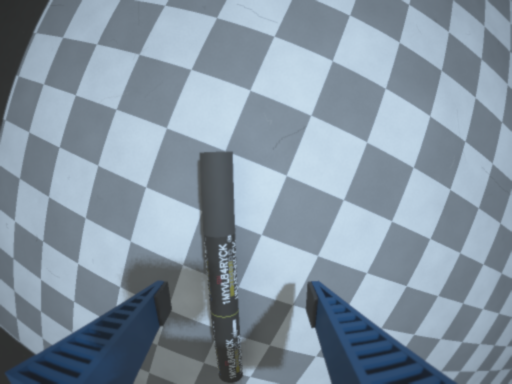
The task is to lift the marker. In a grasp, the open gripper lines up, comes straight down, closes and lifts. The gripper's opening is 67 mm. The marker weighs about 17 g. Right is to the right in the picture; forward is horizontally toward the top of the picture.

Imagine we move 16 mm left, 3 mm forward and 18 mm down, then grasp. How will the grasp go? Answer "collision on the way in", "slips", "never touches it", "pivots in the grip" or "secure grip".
secure grip

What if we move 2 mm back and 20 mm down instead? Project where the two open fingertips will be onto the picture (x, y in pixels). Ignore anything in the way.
[180, 280] and [299, 280]

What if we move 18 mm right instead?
[206, 297] and [342, 293]
